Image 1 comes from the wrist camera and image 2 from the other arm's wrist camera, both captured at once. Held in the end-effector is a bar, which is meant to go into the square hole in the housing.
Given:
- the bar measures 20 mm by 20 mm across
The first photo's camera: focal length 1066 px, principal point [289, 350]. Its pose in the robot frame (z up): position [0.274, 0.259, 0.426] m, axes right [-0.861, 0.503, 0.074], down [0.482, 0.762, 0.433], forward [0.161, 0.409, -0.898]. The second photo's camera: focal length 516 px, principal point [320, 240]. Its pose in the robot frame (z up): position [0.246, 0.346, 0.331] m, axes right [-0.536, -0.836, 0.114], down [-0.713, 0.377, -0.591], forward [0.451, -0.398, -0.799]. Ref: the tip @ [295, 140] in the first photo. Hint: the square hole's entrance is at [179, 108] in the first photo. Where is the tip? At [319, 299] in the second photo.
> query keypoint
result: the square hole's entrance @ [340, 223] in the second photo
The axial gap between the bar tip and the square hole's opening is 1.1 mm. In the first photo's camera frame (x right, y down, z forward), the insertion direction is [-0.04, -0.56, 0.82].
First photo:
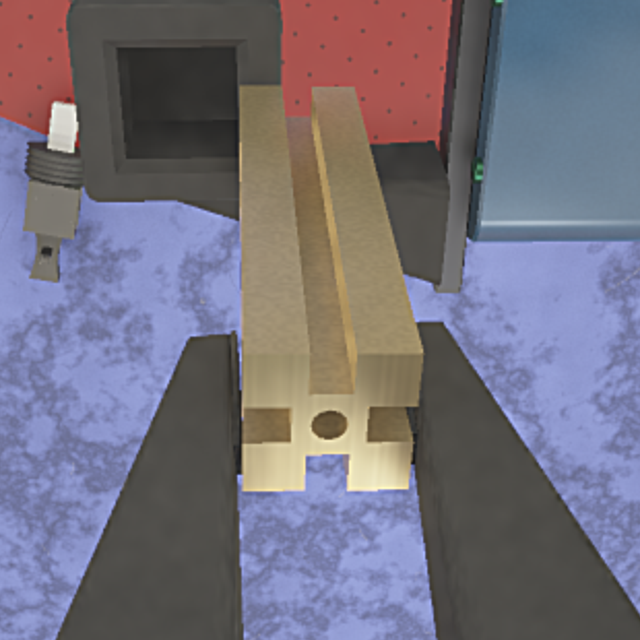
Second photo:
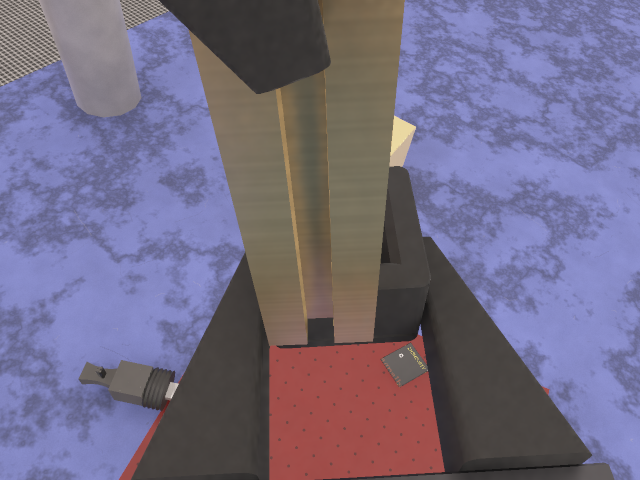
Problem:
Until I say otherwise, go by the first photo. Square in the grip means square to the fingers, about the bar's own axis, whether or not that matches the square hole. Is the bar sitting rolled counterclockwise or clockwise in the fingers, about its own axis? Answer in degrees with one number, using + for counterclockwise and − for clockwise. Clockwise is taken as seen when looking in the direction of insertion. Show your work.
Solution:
Across its tip, its midline runs from [239, 139] to [350, 140]
Square in the fingers, that would run from [239, 143] to [351, 136]
So it's rolled about 4° clockwise
So: -4
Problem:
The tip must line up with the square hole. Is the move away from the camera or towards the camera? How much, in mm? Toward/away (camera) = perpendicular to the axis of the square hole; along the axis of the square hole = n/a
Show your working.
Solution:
The first photo: tip at [295, 140], square hole at [179, 108]
The second photo: tip at [319, 299], square hole at [340, 223]
Let g be the gap along the axis, d the offset away from the first photo's camera, and s the offset to the right in the first photo
s ≈ 20.5 mm
In the first photo it looks 2.7 mm out along the axis: 0.37 g + 0.92 d - 0.13 s = 2.7
In the second photo it looks -15.3 mm out along the axis: 0.64 g - 0.04 d - 0.77 s = -15.3
Solving: g = 1.1 mm, d = 5.4 mm
So: Towards, 5.4 mm
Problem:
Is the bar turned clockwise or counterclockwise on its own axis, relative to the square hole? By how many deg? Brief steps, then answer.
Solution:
Across its tip, its midline runs from [239, 139] to [350, 140]
Matched to the square hole, that would run from [239, 140] to [350, 139]
So it's rolled about 1° clockwise
So: Clockwise, 1°
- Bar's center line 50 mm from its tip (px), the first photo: [312, 283]
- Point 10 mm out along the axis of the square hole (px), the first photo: [176, 131]
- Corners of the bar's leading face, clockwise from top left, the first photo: [239, 85], [354, 86], [347, 191], [239, 190]
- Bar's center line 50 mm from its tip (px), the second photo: [304, 95]
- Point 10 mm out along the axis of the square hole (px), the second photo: [340, 194]
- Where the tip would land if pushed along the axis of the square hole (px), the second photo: [319, 301]
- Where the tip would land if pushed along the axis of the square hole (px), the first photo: [294, 137]
